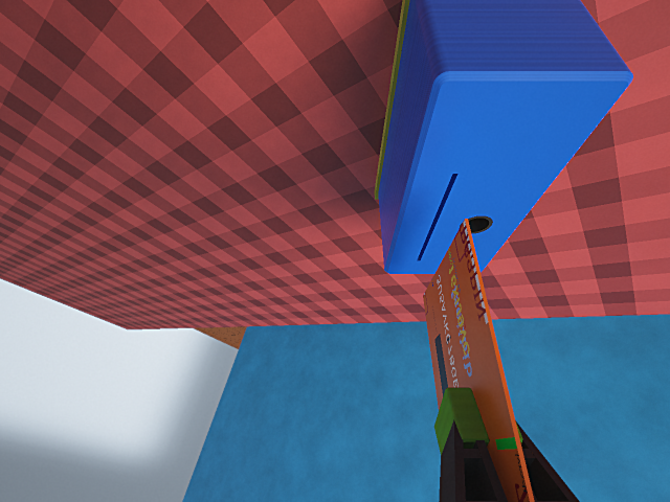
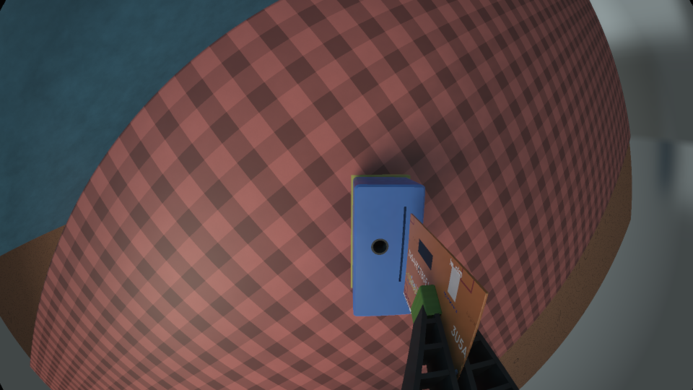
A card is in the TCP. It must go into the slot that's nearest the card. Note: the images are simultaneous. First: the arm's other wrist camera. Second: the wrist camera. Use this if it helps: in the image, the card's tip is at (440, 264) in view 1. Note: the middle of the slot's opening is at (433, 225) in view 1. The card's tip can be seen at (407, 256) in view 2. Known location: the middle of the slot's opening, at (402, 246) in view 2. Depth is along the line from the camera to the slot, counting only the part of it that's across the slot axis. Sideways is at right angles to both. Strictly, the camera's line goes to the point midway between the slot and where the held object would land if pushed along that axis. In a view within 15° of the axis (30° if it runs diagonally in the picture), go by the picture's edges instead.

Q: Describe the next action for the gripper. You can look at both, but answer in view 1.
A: It's lined up and straight, so guide it straight in.
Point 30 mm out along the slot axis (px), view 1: (446, 301)
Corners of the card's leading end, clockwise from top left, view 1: (462, 221), (466, 221), (425, 294), (423, 294)
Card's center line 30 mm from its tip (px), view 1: (456, 351)
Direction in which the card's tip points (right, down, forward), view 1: [0.00, -0.86, 0.51]
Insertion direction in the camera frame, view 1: [0.00, -0.86, 0.51]
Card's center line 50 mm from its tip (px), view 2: (433, 302)
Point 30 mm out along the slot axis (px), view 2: (413, 266)
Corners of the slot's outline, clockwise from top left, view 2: (404, 207), (406, 207), (400, 280), (398, 280)
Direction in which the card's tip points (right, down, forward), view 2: [0.00, -0.19, 0.98]
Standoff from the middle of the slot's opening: 16 mm
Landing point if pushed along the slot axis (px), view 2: (402, 246)
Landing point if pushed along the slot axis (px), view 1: (434, 225)

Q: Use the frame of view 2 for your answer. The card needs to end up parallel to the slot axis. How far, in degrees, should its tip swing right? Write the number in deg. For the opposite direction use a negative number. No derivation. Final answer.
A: 0

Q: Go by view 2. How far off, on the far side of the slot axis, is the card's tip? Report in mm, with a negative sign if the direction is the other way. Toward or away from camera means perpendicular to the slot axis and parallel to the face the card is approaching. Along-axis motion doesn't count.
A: 0
